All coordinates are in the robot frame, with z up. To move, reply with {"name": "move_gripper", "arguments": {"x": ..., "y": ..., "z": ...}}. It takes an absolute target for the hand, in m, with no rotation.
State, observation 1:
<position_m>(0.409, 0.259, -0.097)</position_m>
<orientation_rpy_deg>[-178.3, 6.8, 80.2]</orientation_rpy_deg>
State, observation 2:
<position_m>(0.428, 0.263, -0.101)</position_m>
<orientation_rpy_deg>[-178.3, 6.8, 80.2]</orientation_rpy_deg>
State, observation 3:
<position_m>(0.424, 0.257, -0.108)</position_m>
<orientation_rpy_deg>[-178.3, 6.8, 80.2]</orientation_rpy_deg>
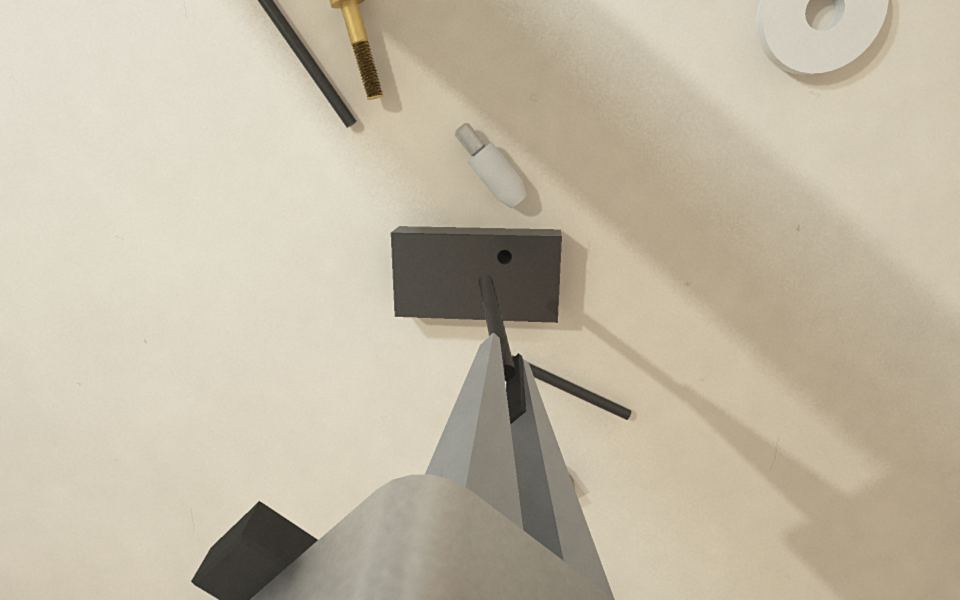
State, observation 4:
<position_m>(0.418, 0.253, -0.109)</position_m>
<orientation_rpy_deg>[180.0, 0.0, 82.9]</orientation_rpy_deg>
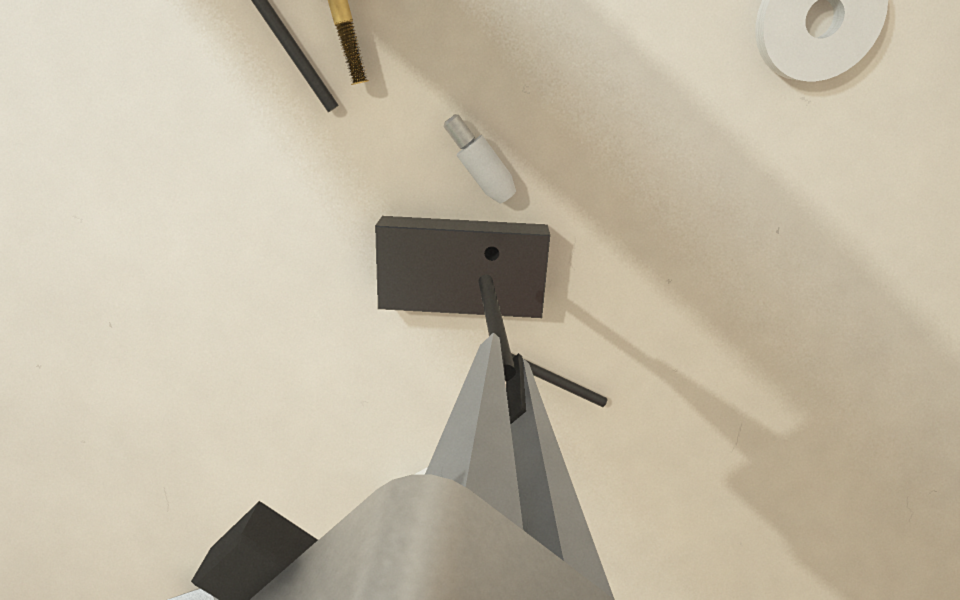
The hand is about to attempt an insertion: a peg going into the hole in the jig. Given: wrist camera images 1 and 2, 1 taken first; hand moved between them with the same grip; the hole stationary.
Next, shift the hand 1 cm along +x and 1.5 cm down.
{"name": "move_gripper", "arguments": {"x": 0.428, "y": 0.253, "z": -0.124}}
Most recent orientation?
[180.0, 0.0, 82.9]
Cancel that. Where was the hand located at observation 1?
(0.409, 0.259, -0.097)
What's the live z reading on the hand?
-0.109 m
